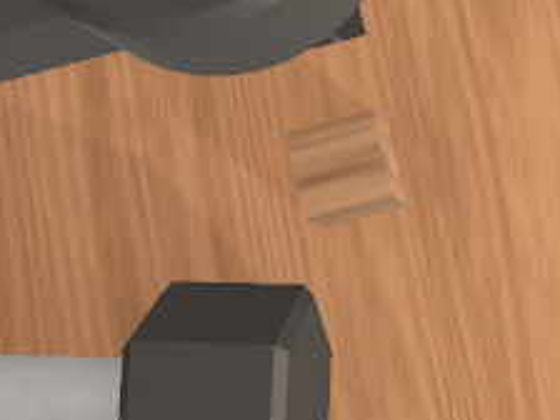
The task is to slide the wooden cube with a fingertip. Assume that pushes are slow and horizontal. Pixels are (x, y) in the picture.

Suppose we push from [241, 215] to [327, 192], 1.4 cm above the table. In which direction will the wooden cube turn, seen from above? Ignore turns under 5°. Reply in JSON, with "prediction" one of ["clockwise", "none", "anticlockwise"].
{"prediction": "anticlockwise"}

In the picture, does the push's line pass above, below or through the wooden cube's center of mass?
Below it
